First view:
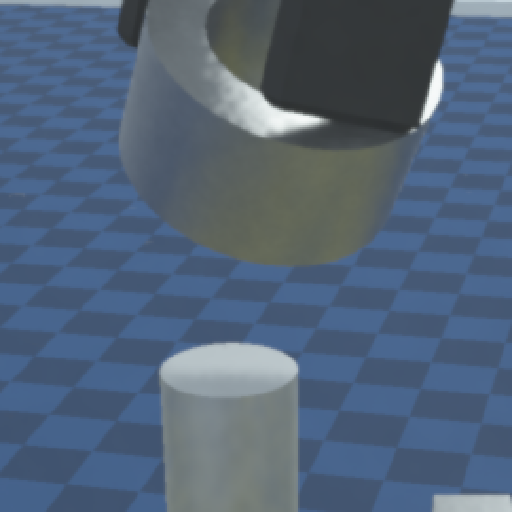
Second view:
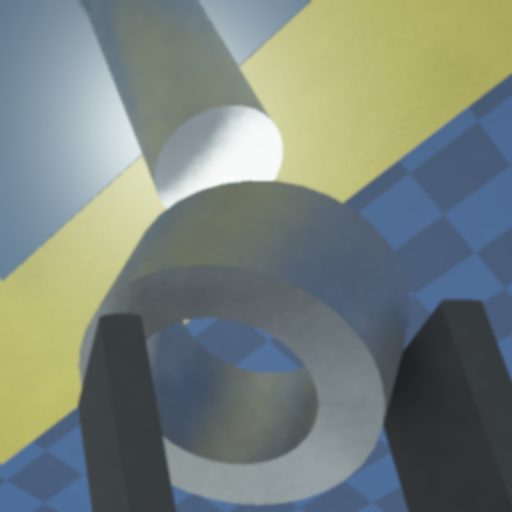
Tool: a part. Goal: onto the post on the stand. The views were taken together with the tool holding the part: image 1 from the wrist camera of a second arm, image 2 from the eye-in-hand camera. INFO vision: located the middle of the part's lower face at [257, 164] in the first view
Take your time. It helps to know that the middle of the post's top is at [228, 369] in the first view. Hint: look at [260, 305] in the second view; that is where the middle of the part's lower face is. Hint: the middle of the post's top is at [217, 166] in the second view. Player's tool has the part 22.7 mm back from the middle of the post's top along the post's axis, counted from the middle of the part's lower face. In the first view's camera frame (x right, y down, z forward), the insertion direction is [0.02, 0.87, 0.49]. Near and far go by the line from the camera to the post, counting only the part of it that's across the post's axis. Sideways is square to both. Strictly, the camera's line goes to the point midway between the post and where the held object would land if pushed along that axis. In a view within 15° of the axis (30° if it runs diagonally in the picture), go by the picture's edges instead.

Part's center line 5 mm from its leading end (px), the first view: [269, 128]
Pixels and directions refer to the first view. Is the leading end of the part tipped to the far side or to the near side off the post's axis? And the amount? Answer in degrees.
Far side, 26°
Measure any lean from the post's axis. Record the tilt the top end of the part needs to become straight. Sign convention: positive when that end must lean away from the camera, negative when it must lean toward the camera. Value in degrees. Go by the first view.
26°
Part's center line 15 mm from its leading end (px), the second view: [223, 390]
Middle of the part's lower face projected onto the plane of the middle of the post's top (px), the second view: [209, 196]
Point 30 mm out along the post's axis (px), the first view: [221, 99]
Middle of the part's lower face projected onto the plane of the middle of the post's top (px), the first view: [260, 363]
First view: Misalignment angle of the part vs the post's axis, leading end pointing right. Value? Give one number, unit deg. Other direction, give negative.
-14
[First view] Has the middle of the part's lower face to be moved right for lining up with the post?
No
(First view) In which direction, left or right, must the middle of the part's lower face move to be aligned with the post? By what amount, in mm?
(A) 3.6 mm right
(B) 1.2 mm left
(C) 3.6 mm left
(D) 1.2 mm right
C
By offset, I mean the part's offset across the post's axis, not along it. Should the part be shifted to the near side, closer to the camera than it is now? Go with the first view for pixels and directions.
Yes
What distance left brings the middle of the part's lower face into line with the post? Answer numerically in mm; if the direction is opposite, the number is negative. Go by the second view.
-2.3
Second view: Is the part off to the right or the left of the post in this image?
The left
